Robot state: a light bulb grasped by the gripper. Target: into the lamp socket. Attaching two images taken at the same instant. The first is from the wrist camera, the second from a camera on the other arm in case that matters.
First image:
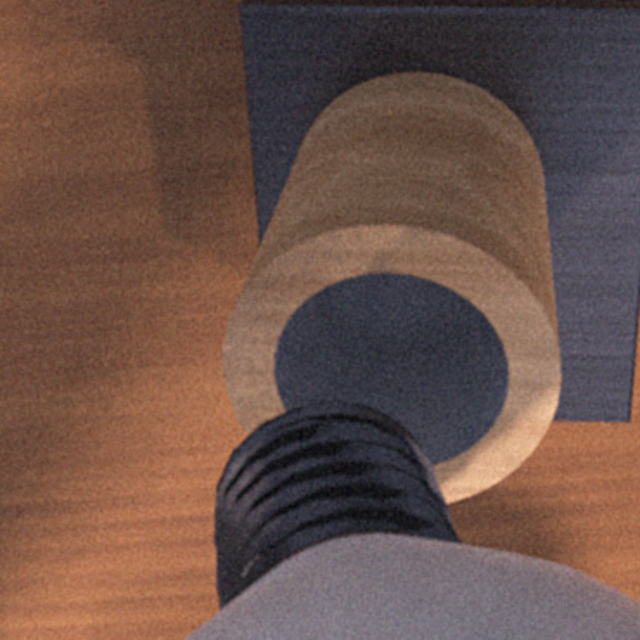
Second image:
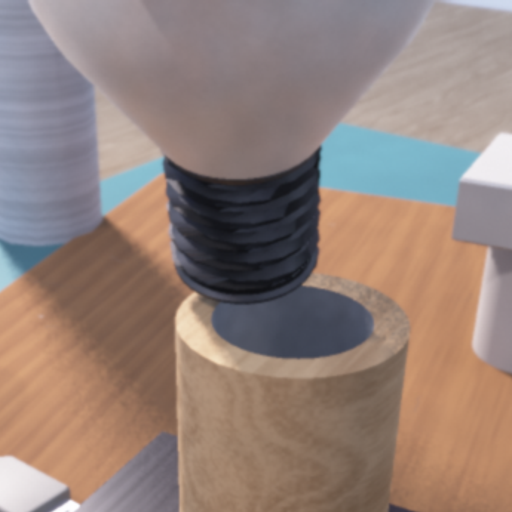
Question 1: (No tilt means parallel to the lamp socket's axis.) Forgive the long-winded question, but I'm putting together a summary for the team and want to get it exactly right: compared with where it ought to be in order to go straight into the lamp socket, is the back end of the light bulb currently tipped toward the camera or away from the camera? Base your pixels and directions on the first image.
Toward
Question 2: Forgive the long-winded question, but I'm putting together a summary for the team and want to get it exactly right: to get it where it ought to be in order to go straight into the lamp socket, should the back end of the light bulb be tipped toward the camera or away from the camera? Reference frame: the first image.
Away
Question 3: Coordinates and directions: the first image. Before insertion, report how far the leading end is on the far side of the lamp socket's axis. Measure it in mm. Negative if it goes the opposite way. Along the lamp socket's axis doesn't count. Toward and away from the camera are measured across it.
14.3
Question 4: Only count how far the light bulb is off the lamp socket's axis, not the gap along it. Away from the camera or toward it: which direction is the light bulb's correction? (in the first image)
Toward the camera.
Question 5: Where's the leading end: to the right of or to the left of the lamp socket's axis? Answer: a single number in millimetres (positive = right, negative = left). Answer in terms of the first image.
-5.2
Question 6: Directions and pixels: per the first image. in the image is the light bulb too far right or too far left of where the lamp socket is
too far left
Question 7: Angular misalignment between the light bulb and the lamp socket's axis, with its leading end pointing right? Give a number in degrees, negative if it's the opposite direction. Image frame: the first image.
-14
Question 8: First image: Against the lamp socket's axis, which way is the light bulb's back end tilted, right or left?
right
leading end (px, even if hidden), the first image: [324, 493]
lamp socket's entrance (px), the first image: [391, 376]
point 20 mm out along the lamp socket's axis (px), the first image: [373, 490]
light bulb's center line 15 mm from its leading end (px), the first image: [342, 575]
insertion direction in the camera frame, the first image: [0.05, -0.43, 0.90]
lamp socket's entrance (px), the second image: [292, 319]
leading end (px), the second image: [245, 259]
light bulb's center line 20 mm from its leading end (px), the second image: [241, 162]
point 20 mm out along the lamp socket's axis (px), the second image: [298, 204]
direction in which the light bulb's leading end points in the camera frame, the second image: [0.04, 0.64, 0.77]
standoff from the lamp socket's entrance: 5.1 mm
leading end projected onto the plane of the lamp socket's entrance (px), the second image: [244, 285]
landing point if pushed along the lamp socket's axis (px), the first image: [329, 465]
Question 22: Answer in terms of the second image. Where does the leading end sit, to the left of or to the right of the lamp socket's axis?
left
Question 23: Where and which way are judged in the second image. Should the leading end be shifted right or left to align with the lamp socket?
right
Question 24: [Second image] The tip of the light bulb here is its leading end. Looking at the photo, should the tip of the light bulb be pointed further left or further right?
It should be pointed further left.
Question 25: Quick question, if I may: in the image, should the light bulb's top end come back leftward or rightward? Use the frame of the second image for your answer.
It should come back 2° rightward.
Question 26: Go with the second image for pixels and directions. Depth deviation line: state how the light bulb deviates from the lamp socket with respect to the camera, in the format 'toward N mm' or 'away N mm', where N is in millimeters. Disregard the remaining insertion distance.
away 12.7 mm
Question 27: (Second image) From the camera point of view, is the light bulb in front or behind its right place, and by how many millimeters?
Behind, 12.7 mm
